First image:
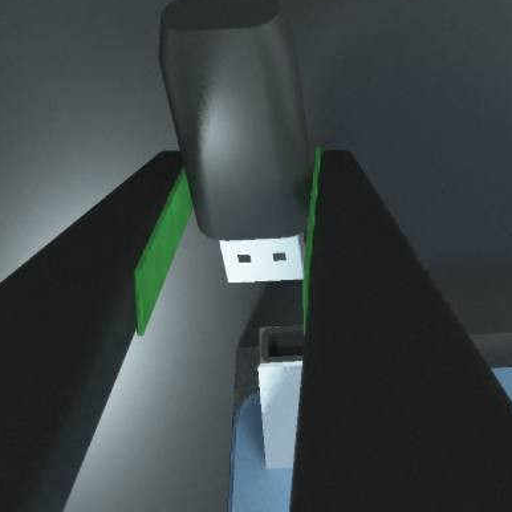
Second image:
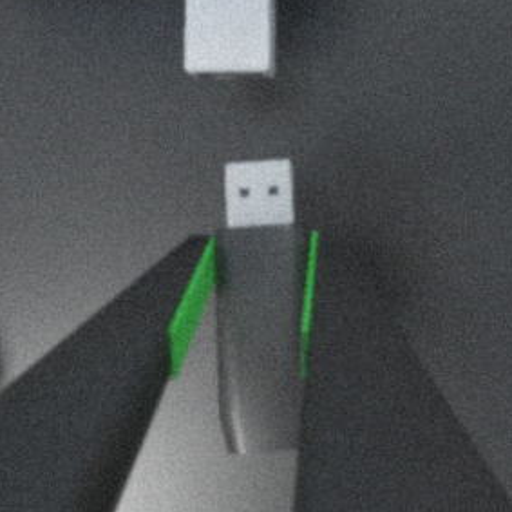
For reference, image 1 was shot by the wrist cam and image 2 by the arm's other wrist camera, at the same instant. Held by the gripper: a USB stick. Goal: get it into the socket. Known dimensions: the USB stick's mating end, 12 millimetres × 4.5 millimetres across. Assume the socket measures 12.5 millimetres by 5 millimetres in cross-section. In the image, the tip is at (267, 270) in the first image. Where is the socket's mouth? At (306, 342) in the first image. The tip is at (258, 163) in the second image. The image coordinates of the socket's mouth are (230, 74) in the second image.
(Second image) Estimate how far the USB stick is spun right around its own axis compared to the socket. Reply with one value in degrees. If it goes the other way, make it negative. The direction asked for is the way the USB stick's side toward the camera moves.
+3
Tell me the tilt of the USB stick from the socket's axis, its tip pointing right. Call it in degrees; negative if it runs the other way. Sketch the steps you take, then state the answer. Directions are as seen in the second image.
Tip at (258, 163)
50 mm back along its center line: (271, 446)
If it were straight, that would be at (256, 441)
The difference has a component of 14.4 px right
At about 5.72 px/mm, that's 14.4 / 5.72 = 2.5 mm
Its rear end leans asin(2.5 / 50) = 3° that way, so its tip points left
Answer: -3
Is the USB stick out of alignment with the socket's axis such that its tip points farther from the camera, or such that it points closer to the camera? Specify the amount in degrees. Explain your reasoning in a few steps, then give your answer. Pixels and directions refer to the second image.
Tip at (258, 163)
50 mm back along its center line: (271, 446)
If it were straight, that would be at (256, 441)
The difference has a component of 7.6 px closer to the camera
At about 1.6 px/mm, that's 7.6 / 1.6 = 4.7 mm
Its rear end leans asin(4.7 / 50) = 5° that way, so its tip points farther from the camera
Answer: 5° farther
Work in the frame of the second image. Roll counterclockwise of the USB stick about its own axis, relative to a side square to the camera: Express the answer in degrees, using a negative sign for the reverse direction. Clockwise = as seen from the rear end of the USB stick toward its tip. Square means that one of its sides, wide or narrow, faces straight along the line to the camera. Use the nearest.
+6
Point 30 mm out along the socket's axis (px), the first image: (300, 205)
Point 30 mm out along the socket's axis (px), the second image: (228, 233)
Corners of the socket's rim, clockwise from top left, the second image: (195, 72), (261, 71), (265, 76), (201, 77)
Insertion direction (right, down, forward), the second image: [-0.01, -0.99, 0.13]
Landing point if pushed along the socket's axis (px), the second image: (259, 74)
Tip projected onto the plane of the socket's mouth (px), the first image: (272, 343)
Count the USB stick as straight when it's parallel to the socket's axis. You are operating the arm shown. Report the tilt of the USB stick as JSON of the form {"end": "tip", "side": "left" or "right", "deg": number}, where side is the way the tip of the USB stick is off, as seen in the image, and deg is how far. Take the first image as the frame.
{"end": "tip", "side": "right", "deg": 4}
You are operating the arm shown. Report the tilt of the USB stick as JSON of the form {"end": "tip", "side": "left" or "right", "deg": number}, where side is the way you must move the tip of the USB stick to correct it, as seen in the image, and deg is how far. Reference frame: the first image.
{"end": "tip", "side": "left", "deg": 4}
